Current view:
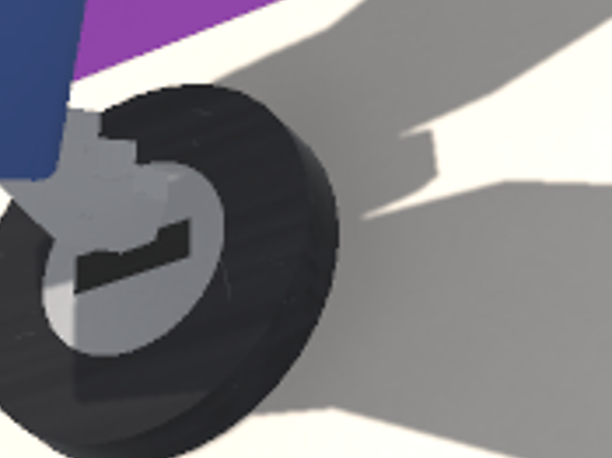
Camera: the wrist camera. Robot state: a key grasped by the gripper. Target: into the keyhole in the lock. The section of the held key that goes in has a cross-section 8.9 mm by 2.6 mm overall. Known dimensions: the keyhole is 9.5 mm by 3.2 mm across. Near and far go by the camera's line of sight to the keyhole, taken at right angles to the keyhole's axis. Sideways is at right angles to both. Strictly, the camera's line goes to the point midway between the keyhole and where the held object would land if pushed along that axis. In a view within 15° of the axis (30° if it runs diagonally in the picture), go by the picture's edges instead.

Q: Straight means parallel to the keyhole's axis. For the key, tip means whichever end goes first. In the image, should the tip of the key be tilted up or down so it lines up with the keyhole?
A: up

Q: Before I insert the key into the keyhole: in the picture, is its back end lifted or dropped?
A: Lifted

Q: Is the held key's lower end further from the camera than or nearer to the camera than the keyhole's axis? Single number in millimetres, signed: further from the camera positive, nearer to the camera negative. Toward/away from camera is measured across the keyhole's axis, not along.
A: -1

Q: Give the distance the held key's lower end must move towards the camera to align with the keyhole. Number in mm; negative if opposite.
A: -1

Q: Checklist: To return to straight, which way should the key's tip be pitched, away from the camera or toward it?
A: The tip should be pitched 4° away from the camera.

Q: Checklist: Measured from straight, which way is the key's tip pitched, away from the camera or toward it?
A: The tip is pitched 4° toward the camera.

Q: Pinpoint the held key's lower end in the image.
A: [138, 231]

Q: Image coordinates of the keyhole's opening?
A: [131, 257]

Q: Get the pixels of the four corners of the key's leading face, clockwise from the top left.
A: [123, 223], [156, 210], [154, 240], [121, 252]

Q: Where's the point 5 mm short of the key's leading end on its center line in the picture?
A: [97, 190]

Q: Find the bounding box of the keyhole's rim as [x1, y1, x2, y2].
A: [74, 217, 190, 296]

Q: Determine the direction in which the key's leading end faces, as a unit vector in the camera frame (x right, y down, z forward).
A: [0.60, 0.59, 0.54]

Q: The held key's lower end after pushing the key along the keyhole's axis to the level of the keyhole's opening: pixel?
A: [158, 248]

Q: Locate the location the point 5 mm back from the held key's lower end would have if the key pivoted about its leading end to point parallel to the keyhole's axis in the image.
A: [96, 196]

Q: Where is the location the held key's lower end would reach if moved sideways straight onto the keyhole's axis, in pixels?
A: [112, 241]
